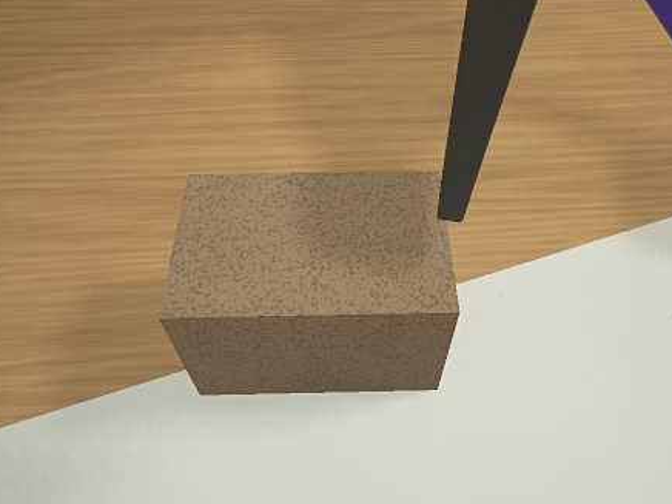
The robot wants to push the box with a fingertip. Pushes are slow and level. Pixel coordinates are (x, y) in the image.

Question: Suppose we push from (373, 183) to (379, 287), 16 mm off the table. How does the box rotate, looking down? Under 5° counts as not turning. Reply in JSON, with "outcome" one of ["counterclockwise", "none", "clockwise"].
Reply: {"outcome": "clockwise"}
